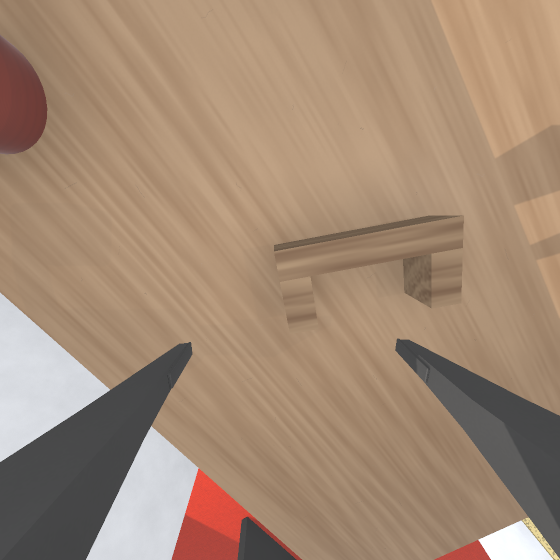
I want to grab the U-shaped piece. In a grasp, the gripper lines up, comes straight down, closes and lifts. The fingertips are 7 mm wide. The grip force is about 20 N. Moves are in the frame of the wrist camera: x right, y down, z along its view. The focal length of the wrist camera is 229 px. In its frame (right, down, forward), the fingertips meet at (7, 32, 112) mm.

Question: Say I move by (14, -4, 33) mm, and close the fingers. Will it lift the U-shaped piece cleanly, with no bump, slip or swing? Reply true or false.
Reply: false
